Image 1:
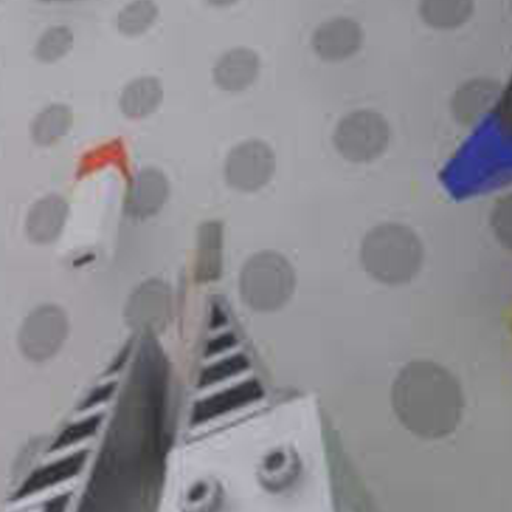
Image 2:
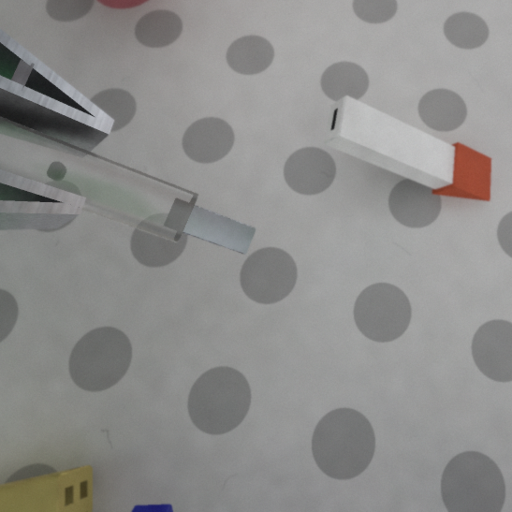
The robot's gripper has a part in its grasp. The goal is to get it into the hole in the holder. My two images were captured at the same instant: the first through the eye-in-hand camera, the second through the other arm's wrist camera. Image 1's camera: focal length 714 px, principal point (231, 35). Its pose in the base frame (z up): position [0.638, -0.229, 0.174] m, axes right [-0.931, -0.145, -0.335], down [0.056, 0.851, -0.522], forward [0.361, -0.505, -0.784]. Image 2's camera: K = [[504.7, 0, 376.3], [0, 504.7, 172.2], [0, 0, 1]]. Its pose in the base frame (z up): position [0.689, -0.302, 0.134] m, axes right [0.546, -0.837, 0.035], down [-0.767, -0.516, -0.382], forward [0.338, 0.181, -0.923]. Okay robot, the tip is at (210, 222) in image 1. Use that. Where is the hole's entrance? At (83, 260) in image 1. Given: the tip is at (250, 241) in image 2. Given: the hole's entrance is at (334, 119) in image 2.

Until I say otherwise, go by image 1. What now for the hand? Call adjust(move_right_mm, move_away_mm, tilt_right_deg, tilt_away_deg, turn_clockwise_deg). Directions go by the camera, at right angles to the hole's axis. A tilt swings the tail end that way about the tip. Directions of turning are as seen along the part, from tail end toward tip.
adjust(-26.9, 23.7, 2, -8, -13)
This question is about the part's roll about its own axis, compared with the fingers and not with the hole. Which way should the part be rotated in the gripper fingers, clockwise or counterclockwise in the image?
Counterclockwise
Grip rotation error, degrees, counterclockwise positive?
-12°
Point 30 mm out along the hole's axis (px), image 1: (60, 353)
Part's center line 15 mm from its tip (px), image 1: (207, 275)
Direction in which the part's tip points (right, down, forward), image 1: [0.02, -0.43, 0.90]
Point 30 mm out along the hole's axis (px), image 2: (216, 67)
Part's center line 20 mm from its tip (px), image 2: (147, 203)
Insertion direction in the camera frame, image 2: [0.80, 0.32, 0.51]
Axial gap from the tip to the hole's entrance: 15.8 mm
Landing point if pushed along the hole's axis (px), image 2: (319, 259)
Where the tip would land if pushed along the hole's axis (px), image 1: (209, 184)
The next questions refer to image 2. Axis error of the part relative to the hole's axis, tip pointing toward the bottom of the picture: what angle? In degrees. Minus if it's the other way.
4
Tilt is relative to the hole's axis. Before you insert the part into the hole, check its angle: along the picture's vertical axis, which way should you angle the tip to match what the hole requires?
Up
